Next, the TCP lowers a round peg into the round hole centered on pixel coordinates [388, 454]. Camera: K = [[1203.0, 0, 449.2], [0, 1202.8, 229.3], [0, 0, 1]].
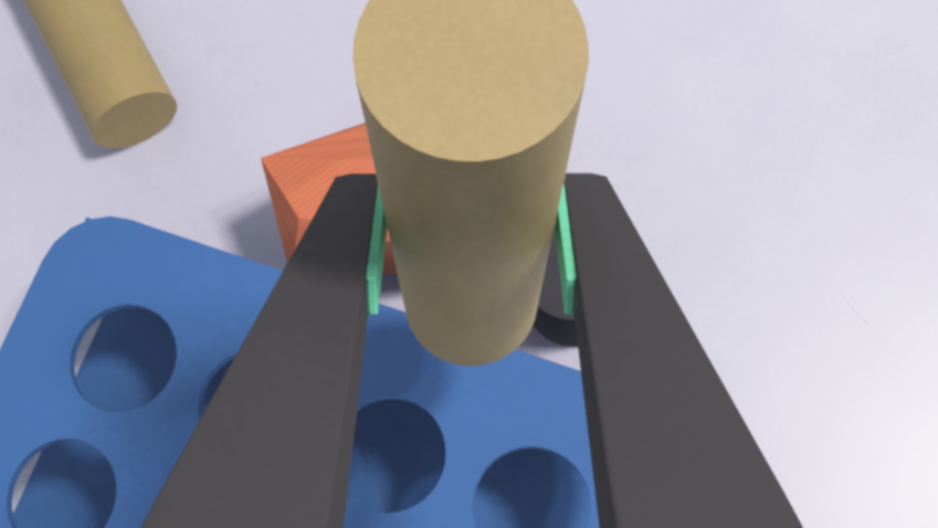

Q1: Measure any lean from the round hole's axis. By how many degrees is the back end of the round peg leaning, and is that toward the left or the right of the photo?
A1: 4.8°, toward the right.
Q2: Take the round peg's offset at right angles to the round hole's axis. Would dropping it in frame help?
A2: Yes
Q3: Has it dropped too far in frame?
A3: No
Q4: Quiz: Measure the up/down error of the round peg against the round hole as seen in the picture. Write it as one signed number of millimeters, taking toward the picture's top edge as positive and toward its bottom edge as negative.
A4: +18.7 mm
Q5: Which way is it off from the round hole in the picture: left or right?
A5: Right
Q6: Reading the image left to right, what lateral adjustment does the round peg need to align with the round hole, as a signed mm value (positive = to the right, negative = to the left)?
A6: -19.1 mm
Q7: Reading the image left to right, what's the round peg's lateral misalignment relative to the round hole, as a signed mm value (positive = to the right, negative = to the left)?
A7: +19.1 mm
